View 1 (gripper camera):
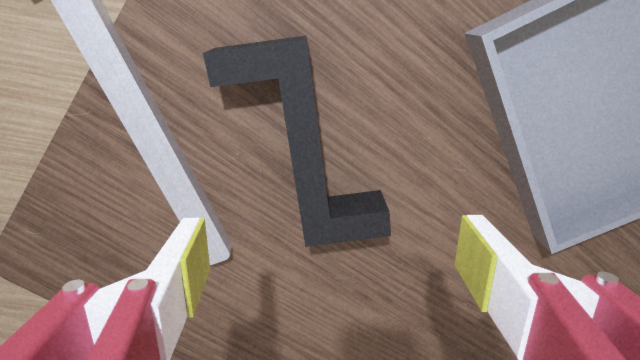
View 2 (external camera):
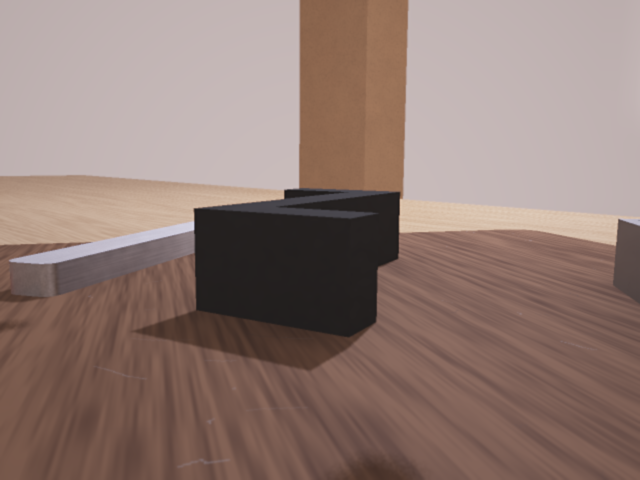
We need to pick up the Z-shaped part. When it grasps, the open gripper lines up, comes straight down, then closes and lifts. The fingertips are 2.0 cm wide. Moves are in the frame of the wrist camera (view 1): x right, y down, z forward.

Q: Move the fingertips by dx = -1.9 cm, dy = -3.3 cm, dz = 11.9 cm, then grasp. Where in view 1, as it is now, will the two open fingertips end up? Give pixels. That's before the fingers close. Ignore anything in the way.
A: [228, 162] and [365, 161]

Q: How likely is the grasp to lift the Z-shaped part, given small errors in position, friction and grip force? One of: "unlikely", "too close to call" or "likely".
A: likely

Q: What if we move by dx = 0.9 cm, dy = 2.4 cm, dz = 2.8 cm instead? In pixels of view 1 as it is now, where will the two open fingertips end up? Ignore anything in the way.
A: [248, 292] and [456, 289]

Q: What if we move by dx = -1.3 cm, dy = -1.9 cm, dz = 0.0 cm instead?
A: [169, 186] and [420, 184]

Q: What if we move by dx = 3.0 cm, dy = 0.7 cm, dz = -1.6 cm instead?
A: [292, 276] and [571, 272]
